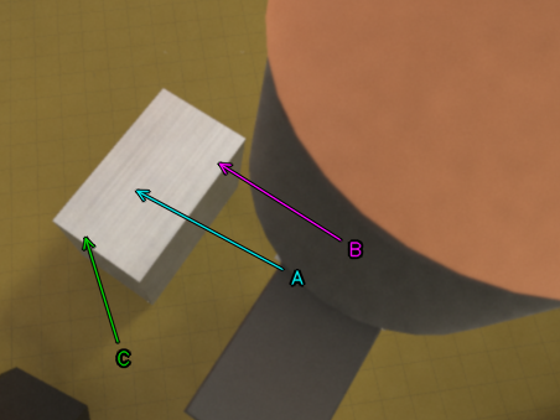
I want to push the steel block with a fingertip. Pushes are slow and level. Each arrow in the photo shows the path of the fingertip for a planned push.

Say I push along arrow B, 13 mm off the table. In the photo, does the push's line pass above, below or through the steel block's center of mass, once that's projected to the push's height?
Above it

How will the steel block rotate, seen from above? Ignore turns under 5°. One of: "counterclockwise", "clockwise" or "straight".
counterclockwise
